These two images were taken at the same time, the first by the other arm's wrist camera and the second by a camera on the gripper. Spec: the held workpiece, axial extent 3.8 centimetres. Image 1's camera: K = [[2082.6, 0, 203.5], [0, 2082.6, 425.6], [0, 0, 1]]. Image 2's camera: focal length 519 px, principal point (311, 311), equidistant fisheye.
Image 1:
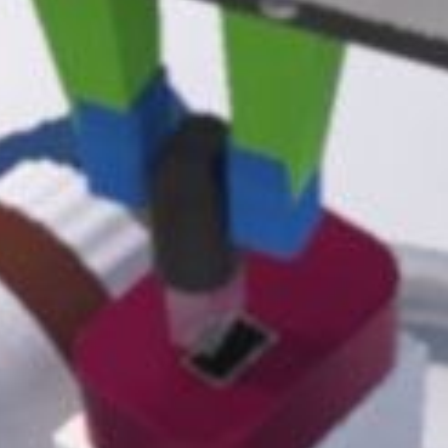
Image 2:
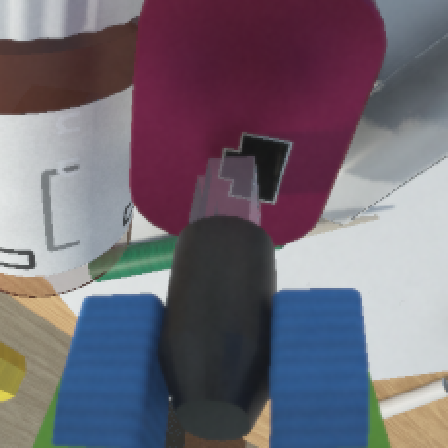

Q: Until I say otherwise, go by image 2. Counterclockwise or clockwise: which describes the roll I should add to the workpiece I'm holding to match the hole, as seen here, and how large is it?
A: Clockwise, 16°.
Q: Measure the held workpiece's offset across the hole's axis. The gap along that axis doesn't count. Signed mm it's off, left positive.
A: 3.3 mm
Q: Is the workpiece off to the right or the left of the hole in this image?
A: The left
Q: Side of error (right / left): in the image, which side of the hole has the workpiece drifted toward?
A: Left
